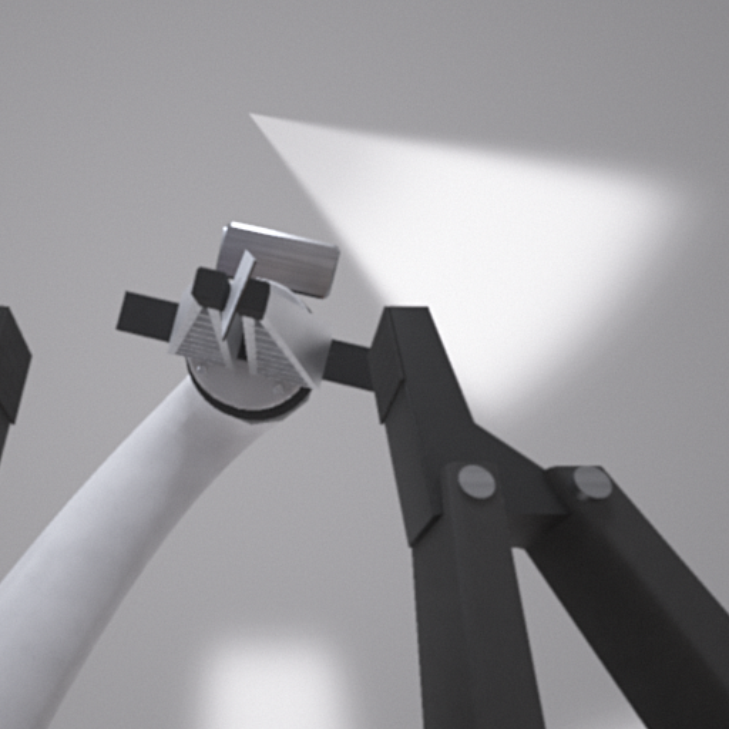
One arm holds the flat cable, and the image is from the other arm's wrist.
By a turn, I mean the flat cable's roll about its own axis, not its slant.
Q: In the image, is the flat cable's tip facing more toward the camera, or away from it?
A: toward
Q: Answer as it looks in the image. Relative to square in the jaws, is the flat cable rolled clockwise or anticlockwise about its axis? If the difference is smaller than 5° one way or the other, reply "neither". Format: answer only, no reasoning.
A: clockwise
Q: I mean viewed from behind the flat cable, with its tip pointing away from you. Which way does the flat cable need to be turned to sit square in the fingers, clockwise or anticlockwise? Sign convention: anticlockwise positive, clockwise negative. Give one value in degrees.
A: -10
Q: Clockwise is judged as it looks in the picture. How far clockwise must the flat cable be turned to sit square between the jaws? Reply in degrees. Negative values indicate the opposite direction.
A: -10
